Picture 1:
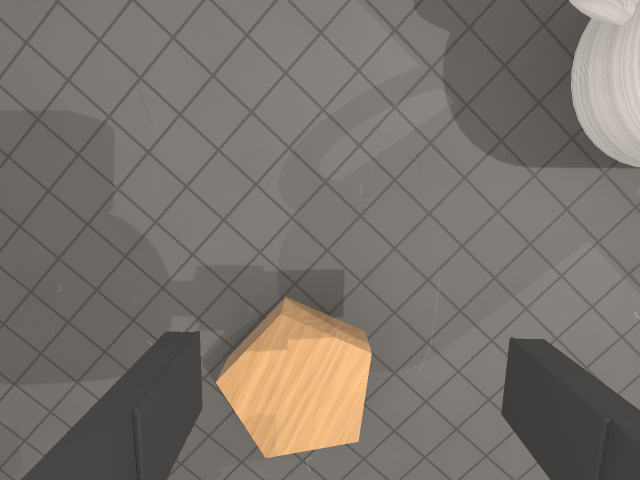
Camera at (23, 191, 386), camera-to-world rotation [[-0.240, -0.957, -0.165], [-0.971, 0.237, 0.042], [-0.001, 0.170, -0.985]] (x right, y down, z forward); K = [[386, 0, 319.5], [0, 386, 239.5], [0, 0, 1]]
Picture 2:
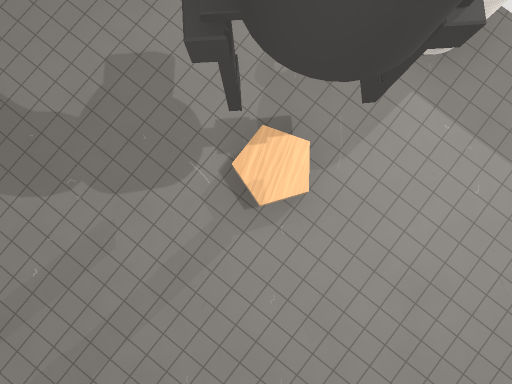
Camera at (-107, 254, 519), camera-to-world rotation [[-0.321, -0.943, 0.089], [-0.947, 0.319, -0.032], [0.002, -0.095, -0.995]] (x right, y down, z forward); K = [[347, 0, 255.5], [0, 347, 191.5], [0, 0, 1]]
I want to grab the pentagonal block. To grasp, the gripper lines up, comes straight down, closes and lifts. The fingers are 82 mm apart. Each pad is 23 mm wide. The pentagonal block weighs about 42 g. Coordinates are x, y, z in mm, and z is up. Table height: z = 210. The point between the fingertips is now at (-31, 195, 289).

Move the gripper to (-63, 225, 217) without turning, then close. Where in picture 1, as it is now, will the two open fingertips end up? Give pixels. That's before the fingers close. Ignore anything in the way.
(206, 369) and (380, 372)

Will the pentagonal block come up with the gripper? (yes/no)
yes

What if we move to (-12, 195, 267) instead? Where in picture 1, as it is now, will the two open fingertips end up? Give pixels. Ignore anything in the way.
(205, 282) and (462, 287)

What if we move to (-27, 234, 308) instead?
(5, 433) and (368, 441)

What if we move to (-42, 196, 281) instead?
(216, 390) and (494, 396)

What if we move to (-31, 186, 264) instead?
(251, 325) and (496, 330)

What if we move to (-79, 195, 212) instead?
(278, 378) and (446, 382)
